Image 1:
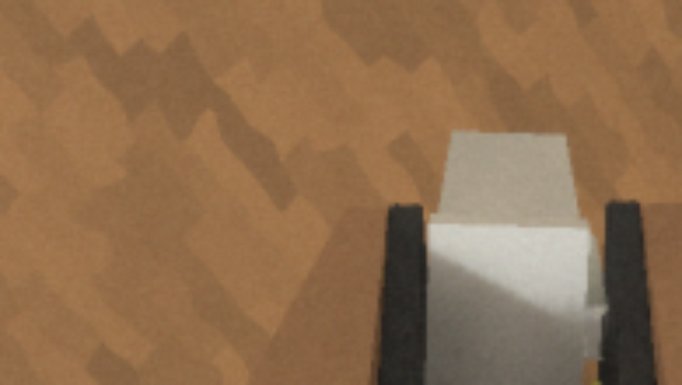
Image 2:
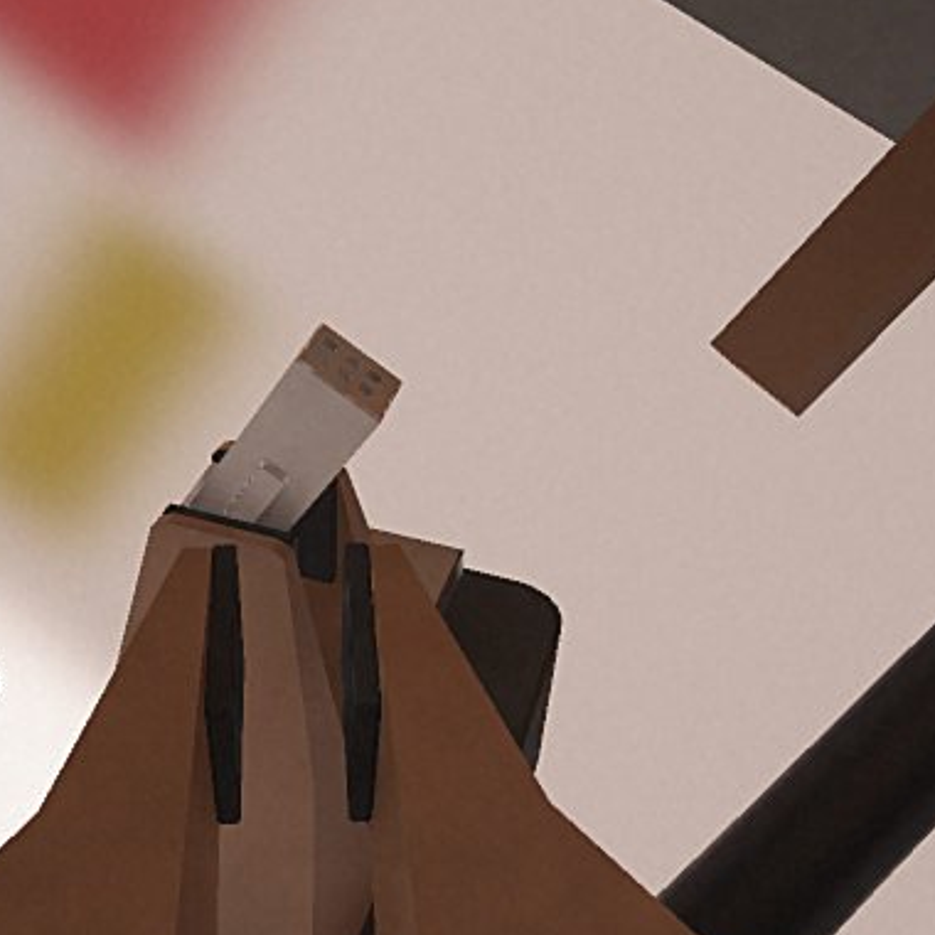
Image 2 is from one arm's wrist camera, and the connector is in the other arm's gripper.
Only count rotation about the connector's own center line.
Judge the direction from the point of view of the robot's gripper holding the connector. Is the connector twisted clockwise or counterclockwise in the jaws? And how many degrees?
clockwise, 3°

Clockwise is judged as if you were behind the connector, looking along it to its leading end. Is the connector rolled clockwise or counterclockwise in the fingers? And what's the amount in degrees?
clockwise, 3°
